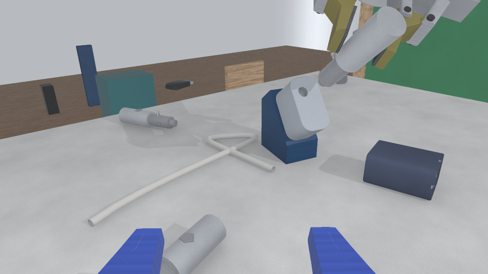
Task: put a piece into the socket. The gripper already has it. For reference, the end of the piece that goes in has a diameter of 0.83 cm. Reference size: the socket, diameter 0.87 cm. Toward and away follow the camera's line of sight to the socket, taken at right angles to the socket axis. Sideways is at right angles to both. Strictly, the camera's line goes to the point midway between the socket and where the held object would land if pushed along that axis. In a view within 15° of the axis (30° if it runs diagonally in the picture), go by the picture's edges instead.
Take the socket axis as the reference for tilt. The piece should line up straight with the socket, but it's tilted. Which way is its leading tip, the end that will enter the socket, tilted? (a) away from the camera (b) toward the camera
a
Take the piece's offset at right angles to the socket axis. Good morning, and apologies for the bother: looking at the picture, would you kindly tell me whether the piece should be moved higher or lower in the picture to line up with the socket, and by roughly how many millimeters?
Higher, by 3.6 mm
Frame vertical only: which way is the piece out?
Toward the bottom
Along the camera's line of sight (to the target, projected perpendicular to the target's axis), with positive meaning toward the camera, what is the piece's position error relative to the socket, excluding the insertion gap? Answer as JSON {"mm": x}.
{"mm": 4.9}
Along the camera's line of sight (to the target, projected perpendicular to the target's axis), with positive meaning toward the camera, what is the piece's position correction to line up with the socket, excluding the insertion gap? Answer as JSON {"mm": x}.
{"mm": -4.9}
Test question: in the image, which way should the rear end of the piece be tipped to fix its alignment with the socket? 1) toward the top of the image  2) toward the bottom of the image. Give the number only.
2
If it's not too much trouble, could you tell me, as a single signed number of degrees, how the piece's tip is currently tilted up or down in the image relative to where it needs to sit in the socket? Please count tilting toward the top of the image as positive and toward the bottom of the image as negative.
-2.4°
